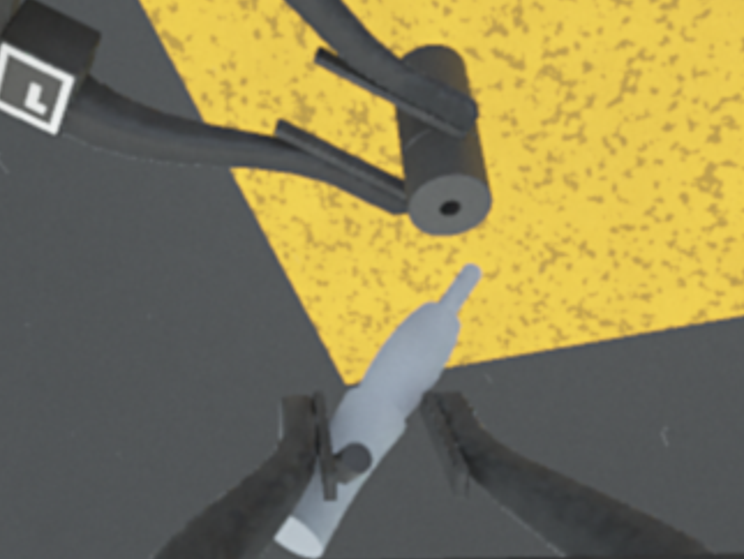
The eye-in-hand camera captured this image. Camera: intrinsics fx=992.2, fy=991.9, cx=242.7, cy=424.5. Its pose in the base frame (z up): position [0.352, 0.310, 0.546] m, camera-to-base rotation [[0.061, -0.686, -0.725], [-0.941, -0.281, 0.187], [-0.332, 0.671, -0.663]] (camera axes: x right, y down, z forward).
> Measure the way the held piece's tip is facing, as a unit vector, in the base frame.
[0.20, -0.23, -0.95]
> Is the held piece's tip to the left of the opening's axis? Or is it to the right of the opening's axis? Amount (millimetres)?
2.2 mm right
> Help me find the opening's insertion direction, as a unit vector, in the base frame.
[0.16, 0.34, -0.93]
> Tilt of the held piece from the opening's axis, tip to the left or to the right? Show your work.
Tip at (472, 271)
50 mm back along its center line: (332, 473)
If it were straight, that would be at (515, 513)
The difference has a component of 173.0 px to the left
At about 6.48 px/mm, that's 173.0 / 6.48 = 26.7 mm
Its back end leans asin(26.7 / 50) = 32° that way, so its tip points to the right
Answer: Right
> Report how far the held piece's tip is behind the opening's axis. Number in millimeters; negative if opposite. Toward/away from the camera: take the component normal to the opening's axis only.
-7.5
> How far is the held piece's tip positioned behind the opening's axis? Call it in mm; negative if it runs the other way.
-7.5
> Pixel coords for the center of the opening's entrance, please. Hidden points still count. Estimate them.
(450, 208)
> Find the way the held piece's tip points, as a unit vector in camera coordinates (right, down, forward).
[0.55, -0.71, 0.44]
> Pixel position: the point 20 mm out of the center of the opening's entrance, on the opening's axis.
(462, 282)
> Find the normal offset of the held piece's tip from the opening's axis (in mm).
7.8
